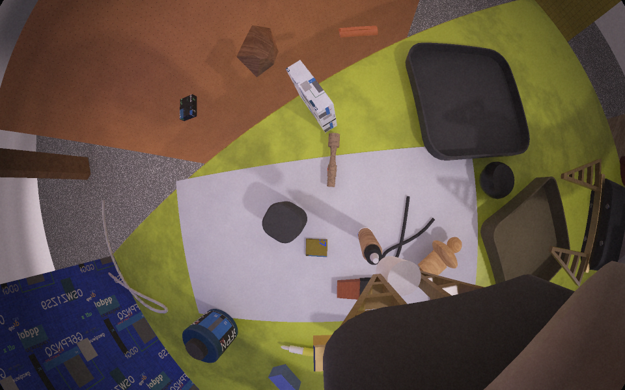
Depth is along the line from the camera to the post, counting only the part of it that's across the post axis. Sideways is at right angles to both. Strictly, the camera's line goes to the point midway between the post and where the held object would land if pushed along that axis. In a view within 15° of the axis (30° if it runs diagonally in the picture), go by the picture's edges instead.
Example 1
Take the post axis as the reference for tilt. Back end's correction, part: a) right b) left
b
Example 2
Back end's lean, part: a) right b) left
a
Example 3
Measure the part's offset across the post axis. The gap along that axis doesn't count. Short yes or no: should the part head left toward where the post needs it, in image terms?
Yes
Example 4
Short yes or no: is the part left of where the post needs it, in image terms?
No
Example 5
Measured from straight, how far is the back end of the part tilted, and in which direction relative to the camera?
8°, toward the camera
